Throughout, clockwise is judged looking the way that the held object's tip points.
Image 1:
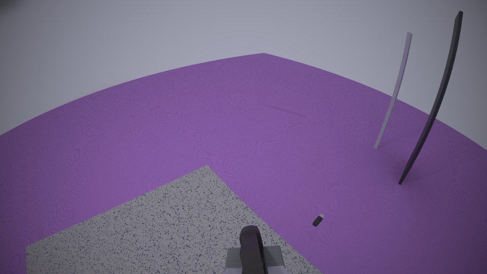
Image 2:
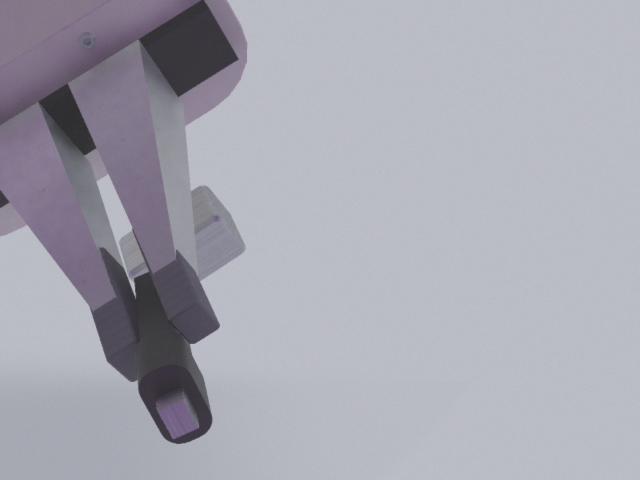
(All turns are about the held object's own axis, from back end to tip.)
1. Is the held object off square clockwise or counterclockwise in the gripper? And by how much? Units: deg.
9.2° counterclockwise
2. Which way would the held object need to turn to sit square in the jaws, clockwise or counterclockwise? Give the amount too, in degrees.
9.2° clockwise
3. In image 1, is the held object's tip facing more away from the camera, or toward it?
away
